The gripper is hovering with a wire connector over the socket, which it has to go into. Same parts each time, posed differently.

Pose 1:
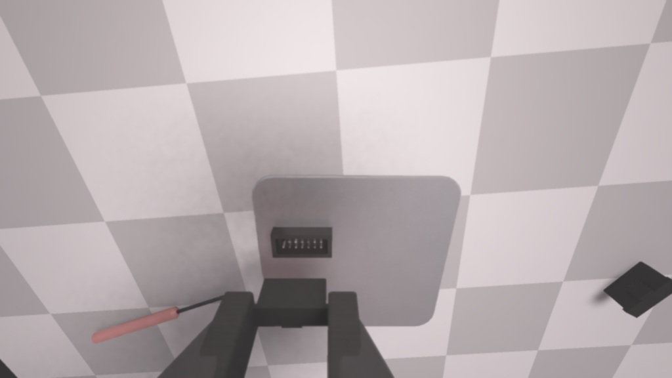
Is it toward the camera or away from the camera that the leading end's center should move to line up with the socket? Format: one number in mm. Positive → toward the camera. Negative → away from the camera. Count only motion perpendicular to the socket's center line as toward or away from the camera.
0.0

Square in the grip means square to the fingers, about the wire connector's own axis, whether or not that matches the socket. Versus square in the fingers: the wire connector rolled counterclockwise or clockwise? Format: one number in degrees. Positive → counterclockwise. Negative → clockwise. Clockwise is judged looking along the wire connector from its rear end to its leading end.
0

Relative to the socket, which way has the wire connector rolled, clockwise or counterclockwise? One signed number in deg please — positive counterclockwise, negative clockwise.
0

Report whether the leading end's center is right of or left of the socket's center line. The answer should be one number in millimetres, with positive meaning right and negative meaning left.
0.0

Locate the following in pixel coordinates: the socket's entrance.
(301, 246)

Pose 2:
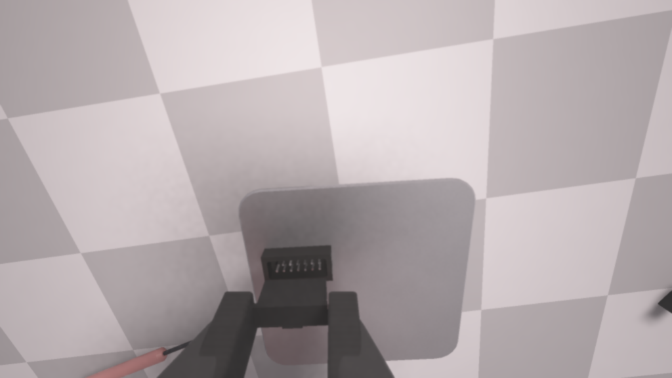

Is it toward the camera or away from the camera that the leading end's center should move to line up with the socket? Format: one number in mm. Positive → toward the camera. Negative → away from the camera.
+3.2

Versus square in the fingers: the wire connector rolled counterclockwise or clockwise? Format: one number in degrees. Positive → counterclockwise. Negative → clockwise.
+3

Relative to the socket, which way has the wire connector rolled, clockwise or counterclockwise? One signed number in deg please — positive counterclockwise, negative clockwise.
-1

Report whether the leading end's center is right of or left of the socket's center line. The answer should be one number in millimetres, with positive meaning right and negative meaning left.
+0.9

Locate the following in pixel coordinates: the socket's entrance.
(297, 269)

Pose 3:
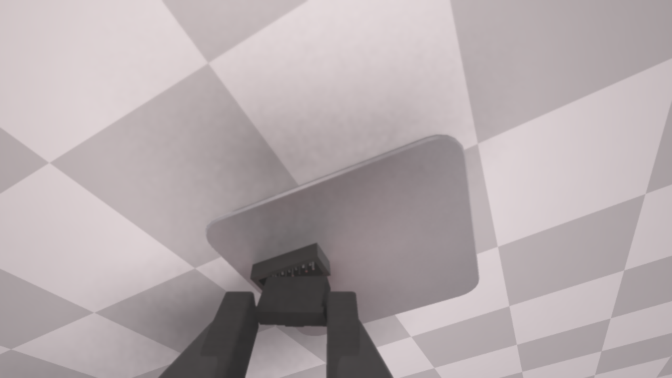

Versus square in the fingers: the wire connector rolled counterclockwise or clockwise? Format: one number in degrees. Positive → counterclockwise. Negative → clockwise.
+11

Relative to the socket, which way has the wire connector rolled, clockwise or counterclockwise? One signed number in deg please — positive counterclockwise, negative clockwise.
-11

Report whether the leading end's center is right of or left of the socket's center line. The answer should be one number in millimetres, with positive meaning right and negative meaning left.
+3.2

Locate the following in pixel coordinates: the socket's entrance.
(291, 277)
